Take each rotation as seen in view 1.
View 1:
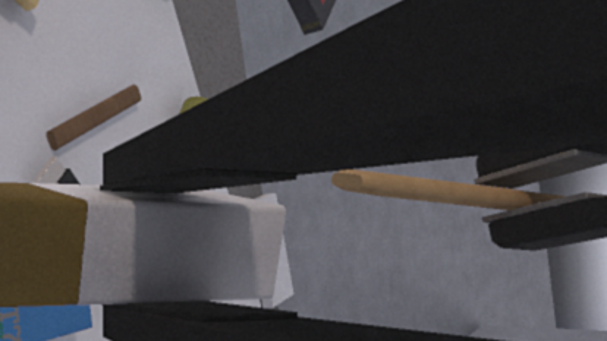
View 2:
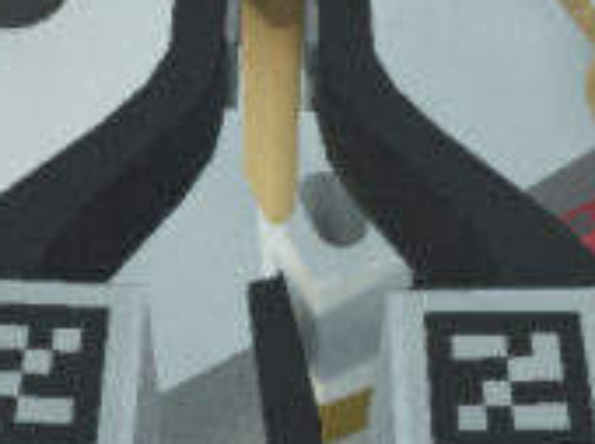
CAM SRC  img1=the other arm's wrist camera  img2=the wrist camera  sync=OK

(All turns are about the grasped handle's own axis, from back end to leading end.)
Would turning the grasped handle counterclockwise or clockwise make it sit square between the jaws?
Counterclockwise
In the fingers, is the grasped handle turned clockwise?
Yes
